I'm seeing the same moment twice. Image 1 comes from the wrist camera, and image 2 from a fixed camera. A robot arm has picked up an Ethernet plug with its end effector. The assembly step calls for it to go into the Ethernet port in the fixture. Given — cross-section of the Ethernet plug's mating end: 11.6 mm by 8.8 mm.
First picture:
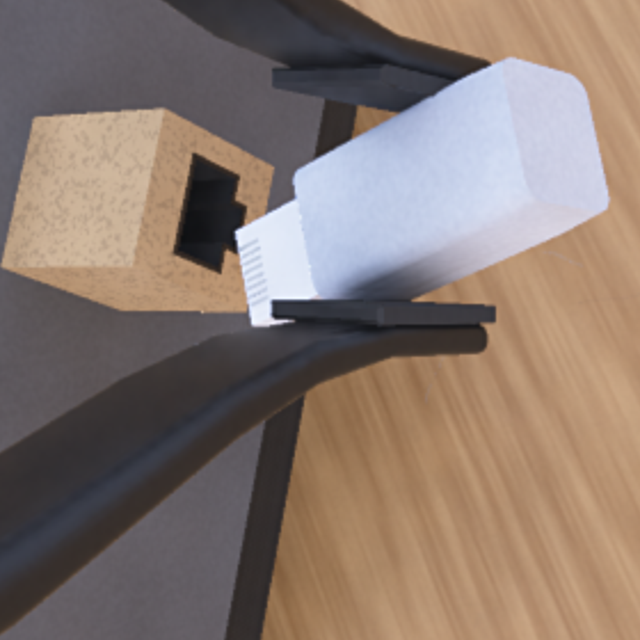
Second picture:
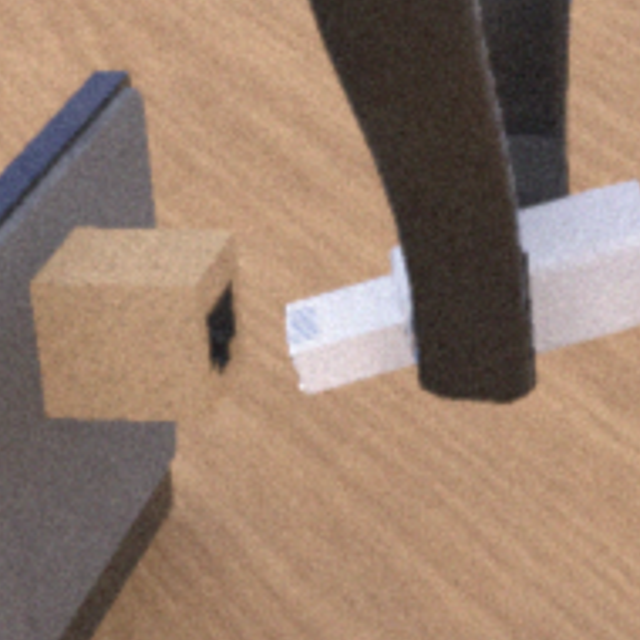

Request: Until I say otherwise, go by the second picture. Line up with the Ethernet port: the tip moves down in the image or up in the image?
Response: up
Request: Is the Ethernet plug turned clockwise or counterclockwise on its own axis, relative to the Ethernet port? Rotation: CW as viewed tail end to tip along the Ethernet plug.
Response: counterclockwise
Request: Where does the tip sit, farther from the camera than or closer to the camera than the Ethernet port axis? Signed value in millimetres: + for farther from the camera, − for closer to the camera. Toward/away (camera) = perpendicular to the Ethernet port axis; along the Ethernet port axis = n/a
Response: -8
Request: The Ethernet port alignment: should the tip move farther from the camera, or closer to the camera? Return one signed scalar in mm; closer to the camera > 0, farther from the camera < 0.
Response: -8
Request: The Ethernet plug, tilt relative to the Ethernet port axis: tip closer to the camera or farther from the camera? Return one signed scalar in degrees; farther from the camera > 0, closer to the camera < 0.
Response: -9
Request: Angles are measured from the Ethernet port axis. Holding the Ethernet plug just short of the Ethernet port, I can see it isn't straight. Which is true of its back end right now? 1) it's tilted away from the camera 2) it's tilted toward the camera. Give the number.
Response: 1
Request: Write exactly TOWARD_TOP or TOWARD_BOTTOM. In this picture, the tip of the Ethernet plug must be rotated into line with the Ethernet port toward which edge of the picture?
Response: TOWARD_TOP
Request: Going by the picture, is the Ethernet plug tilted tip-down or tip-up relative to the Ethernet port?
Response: tip-down
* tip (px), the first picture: (265, 280)
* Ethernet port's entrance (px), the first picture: (207, 213)
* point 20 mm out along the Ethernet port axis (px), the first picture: (333, 210)
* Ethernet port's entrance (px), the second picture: (221, 325)
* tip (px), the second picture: (294, 350)
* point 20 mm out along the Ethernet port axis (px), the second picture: (368, 329)
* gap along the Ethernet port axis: 12 mm
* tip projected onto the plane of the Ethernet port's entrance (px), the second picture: (202, 348)
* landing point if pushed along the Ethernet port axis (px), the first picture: (189, 280)
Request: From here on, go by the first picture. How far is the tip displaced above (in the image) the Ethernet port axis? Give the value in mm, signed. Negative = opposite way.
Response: -8
